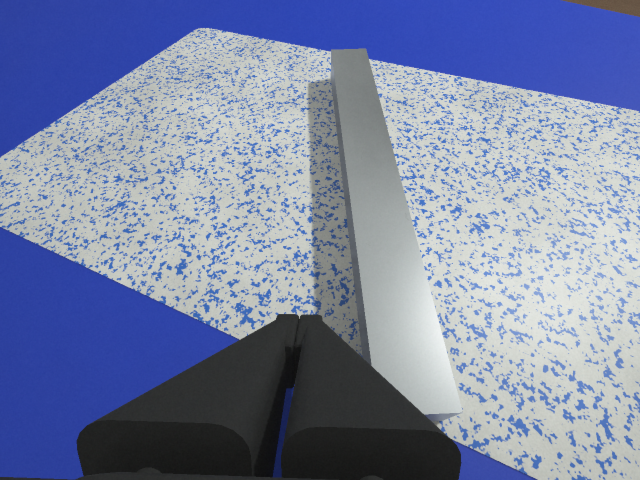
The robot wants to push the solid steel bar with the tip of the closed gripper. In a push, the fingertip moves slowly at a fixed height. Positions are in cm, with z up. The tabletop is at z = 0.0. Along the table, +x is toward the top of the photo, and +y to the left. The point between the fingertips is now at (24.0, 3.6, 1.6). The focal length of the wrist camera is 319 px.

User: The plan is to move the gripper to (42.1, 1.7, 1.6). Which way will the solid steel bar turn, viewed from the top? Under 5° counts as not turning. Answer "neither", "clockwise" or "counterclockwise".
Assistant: neither

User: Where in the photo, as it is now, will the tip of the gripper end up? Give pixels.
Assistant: (336, 75)
